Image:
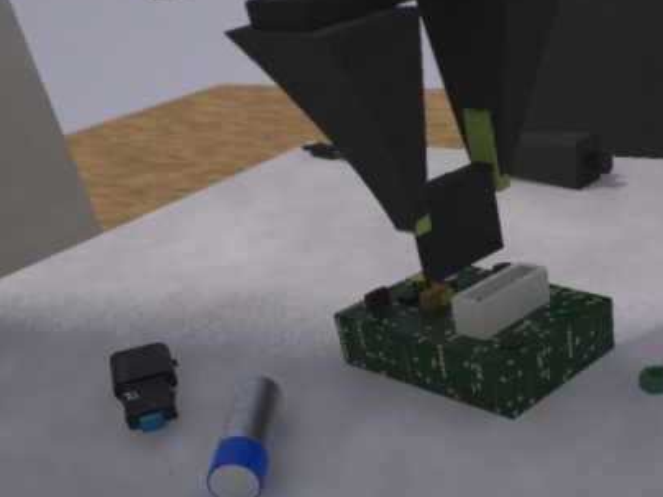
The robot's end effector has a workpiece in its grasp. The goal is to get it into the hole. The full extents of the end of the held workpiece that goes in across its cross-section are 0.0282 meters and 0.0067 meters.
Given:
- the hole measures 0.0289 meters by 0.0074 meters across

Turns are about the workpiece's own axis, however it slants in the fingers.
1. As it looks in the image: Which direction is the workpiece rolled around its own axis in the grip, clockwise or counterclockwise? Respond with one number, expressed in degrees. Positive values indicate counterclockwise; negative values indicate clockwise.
-4
